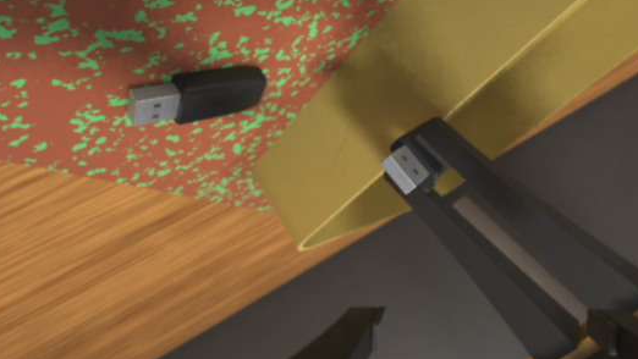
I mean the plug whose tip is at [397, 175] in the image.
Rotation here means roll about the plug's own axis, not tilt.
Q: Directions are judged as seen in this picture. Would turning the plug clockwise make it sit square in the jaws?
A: No

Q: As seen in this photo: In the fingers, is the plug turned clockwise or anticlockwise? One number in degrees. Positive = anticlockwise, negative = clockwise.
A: -7

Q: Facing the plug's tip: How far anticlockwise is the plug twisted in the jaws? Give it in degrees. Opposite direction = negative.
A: -7
